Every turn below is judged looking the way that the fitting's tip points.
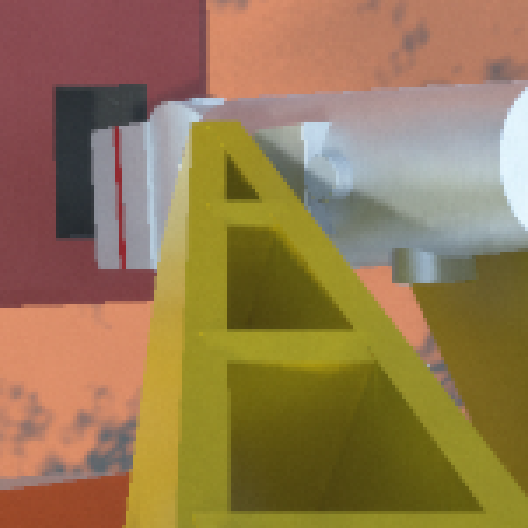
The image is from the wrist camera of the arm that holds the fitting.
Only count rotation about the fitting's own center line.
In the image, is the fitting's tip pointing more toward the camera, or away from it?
away
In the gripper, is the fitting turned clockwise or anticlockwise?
anticlockwise
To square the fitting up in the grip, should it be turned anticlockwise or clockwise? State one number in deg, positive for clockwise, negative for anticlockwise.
2
